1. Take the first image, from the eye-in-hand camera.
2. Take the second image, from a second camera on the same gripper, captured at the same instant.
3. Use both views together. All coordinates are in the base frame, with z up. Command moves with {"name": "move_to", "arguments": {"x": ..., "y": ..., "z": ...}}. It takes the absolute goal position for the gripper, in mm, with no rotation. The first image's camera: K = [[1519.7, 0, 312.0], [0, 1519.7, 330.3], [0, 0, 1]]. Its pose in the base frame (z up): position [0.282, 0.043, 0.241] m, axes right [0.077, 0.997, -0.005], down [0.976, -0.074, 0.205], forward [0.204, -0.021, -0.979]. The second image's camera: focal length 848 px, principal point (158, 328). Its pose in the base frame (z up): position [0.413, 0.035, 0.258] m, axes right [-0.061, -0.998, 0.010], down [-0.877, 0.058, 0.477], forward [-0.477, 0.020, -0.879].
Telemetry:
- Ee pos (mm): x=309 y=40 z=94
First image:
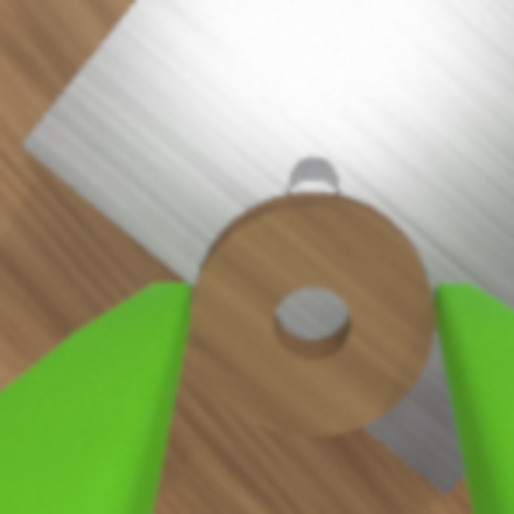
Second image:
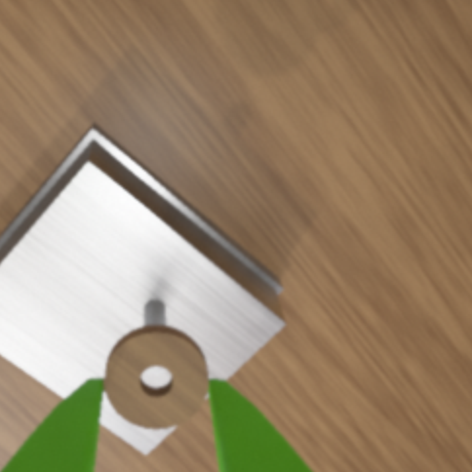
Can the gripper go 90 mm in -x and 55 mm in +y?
{"name": "move_to", "arguments": {"x": 219, "y": 95, "z": 94}}
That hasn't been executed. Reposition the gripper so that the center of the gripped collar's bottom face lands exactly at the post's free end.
{"name": "move_to", "arguments": {"x": 302, "y": 41, "z": 78}}
